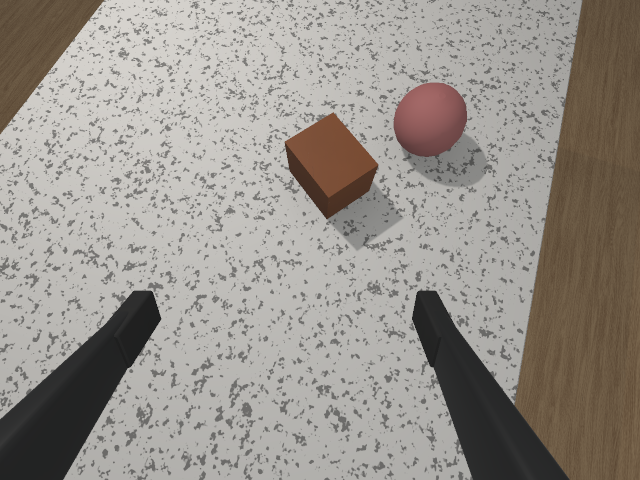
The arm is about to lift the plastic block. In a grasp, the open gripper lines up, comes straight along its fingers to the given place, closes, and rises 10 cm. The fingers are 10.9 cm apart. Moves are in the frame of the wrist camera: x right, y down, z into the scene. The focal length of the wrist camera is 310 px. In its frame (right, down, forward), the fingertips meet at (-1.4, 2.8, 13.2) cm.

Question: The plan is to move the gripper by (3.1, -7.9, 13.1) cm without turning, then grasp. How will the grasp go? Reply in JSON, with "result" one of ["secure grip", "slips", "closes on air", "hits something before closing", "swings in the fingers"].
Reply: {"result": "slips"}
